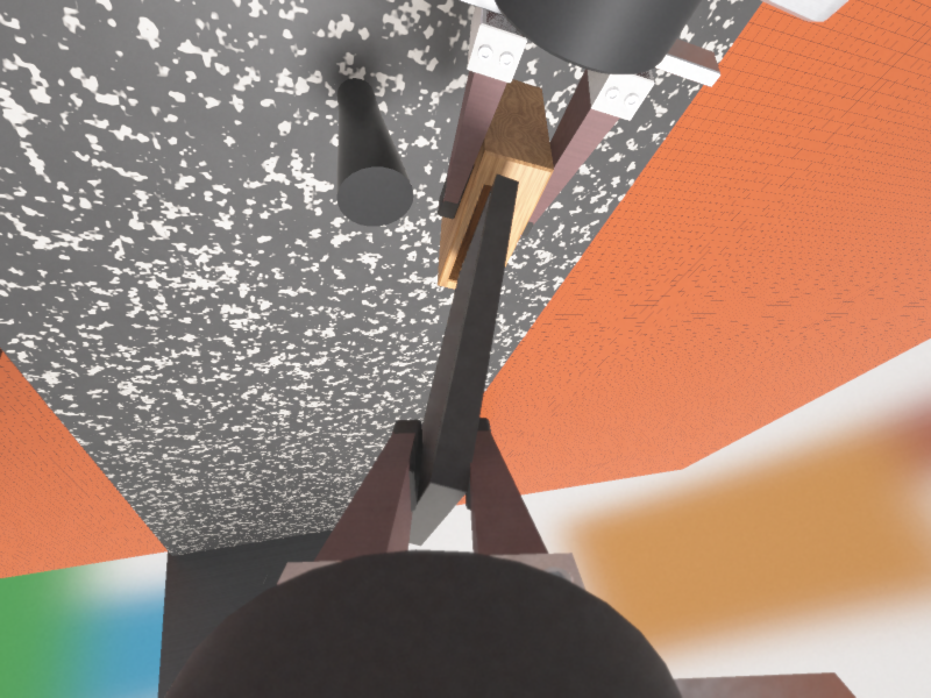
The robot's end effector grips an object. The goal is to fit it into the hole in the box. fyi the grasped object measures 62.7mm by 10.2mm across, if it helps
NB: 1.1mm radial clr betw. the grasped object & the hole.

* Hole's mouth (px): (475, 240)
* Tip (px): (486, 231)
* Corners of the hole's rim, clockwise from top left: (483, 185), (509, 192), (469, 284), (448, 280)
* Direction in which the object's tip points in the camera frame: [0.16, -0.79, 0.59]
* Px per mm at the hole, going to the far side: 1.5
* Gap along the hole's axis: 10.1 mm
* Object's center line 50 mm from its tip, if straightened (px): (487, 311)
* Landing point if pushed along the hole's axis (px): (486, 217)
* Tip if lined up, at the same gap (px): (475, 253)

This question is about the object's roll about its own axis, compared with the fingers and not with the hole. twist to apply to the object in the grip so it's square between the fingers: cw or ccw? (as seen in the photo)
ccw

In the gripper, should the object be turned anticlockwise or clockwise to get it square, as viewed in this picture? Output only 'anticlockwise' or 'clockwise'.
anticlockwise

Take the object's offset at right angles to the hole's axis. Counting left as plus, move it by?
5.1 mm

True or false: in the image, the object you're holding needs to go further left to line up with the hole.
True

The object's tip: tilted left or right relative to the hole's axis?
Right

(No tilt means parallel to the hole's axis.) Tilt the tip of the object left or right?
Left

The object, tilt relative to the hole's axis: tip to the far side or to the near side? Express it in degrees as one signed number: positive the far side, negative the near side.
1.1

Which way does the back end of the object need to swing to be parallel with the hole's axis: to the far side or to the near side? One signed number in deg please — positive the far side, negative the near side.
1.1

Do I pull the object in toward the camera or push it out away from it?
Push it out away from the camera, 14.5 mm.

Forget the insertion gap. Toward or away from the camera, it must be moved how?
Away from the camera
